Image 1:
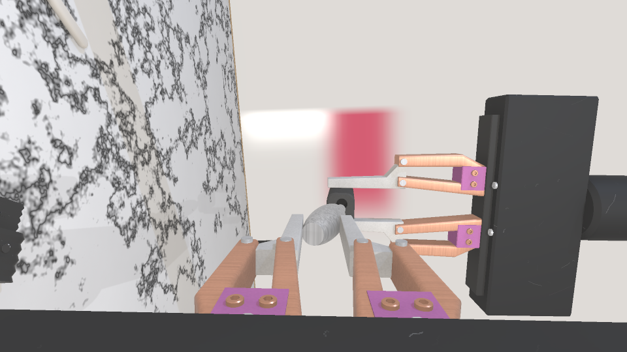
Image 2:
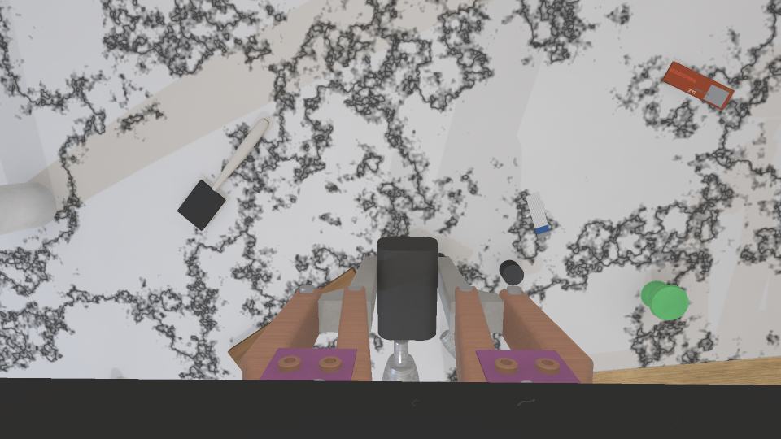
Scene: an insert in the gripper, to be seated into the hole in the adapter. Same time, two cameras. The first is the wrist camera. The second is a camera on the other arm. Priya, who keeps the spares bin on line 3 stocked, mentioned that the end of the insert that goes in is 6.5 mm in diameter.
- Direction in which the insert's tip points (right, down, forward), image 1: [0.31, -0.12, 0.94]
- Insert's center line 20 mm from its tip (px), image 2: (400, 372)
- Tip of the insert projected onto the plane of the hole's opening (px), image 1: (340, 207)
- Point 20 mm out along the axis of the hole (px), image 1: (341, 211)
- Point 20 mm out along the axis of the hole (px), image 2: (395, 372)
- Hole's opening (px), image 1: (341, 204)
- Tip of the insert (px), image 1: (340, 209)
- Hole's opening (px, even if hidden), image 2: (395, 331)
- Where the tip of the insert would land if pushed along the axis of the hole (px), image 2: (401, 330)
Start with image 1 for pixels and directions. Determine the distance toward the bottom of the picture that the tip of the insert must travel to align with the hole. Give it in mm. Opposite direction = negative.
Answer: -2.4
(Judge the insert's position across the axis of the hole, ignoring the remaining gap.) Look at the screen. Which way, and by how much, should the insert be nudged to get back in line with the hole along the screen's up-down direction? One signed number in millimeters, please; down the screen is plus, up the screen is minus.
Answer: -2.4 mm
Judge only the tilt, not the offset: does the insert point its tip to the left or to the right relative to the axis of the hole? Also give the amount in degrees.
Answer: Right, 13°
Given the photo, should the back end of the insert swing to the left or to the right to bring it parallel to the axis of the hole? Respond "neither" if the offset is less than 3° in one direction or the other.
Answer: Right
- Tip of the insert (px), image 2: (401, 339)
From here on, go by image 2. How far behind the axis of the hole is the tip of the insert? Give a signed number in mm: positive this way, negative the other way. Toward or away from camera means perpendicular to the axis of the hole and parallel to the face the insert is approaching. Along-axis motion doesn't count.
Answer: 0.5
